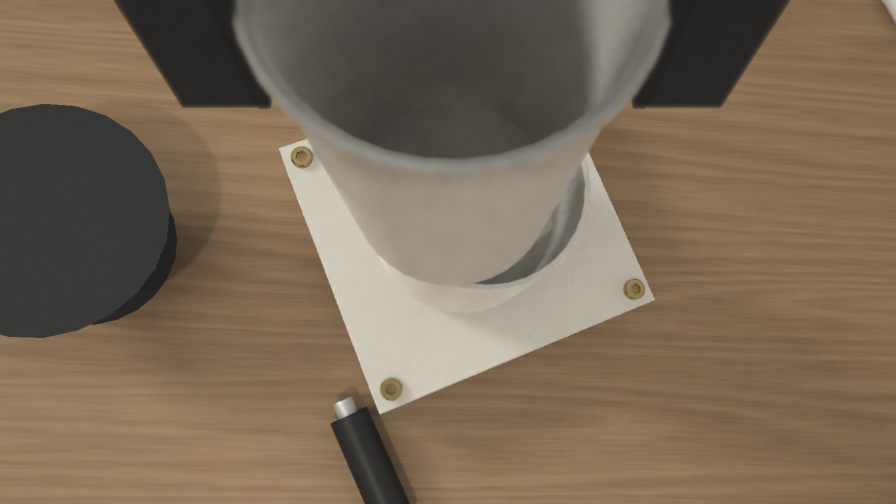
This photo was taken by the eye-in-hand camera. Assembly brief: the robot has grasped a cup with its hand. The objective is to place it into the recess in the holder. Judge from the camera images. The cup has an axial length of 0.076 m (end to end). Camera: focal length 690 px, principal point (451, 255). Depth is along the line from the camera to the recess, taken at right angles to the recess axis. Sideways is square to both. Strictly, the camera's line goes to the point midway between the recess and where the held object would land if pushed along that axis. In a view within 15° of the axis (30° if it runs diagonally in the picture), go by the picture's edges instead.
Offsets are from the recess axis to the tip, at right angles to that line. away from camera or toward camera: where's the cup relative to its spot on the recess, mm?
toward camera, 9.1 mm
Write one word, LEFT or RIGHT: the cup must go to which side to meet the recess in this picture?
RIGHT
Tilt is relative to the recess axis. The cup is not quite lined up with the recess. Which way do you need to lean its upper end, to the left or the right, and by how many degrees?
To the right, 8.3°
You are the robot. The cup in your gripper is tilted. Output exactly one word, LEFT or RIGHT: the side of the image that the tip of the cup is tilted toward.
RIGHT
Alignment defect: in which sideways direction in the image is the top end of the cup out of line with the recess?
Left
